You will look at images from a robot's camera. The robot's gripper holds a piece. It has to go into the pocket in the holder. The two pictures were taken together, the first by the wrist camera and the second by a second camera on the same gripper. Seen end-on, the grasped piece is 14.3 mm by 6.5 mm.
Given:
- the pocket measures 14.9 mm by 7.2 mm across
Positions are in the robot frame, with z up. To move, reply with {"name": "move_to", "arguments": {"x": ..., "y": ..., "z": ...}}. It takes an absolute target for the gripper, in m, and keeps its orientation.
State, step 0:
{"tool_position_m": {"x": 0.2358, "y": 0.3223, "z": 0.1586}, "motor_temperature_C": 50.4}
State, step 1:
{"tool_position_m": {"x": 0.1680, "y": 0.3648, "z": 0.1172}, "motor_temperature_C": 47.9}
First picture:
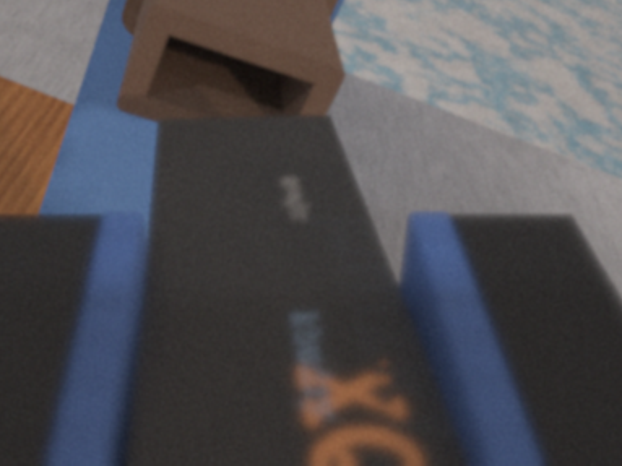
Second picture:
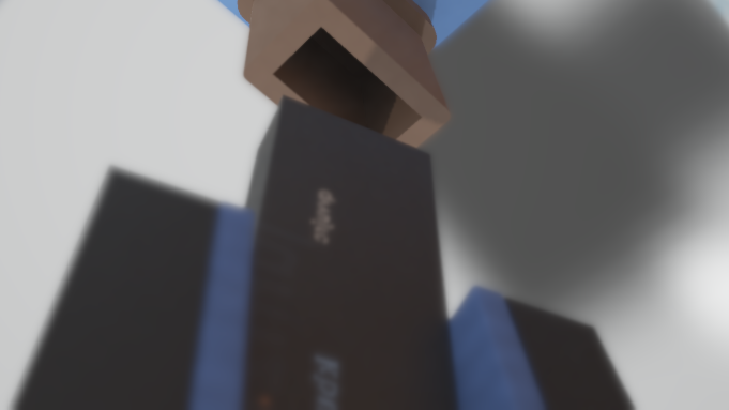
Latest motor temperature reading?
47.9 C

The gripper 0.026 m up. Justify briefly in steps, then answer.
Now at {"x": 0.1680, "y": 0.3648, "z": 0.1172}
Move by {"x": 0.0000, "y": 0.0000, "z": 0.0260}
x: 0.1680 + 0.0000 = 0.1680
y: 0.3648 + 0.0000 = 0.3648
z: 0.1172 + 0.0260 = 0.1432
So: {"name": "move_to", "arguments": {"x": 0.1680, "y": 0.3648, "z": 0.1432}}

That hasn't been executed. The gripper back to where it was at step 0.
{"name": "move_to", "arguments": {"x": 0.2358, "y": 0.3223, "z": 0.1586}}
